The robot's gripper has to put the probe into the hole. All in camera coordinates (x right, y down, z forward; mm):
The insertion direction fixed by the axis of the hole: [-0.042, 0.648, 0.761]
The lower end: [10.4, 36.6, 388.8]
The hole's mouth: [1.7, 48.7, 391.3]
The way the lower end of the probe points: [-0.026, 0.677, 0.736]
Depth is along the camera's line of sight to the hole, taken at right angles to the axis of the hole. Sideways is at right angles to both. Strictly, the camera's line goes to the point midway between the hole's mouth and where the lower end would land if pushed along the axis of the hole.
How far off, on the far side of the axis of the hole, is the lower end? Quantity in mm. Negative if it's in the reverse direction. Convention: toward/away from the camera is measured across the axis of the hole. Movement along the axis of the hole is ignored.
8.3
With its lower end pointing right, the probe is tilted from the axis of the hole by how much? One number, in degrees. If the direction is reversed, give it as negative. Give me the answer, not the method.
1
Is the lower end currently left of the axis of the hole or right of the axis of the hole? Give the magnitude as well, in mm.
Right, 7.6 mm
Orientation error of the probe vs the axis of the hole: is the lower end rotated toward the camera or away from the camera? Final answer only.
Toward
